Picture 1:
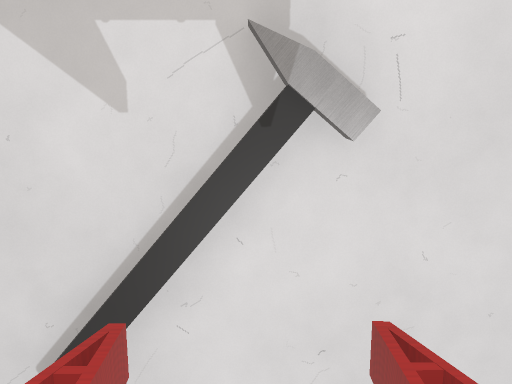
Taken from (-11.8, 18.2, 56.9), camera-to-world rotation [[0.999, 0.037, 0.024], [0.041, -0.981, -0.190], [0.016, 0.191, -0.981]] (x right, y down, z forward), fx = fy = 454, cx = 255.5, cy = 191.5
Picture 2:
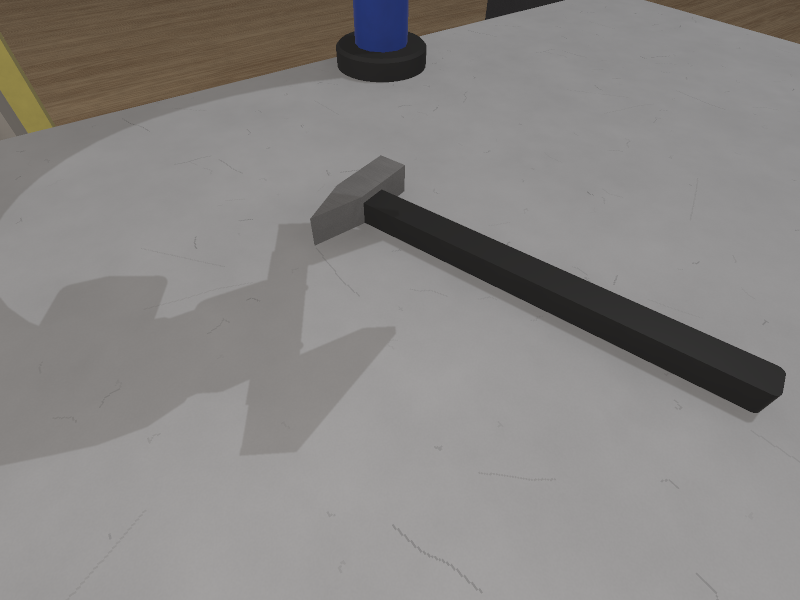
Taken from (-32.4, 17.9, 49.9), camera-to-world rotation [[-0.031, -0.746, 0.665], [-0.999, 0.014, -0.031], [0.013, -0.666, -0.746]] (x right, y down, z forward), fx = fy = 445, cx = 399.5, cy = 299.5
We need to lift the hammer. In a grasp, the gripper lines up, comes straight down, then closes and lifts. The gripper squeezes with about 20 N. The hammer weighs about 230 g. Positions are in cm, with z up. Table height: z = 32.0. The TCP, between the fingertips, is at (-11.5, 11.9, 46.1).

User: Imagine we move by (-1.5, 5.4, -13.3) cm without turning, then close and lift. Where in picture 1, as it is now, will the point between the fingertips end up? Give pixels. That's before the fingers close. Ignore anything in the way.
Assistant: (224, 119)

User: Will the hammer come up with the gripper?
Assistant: No
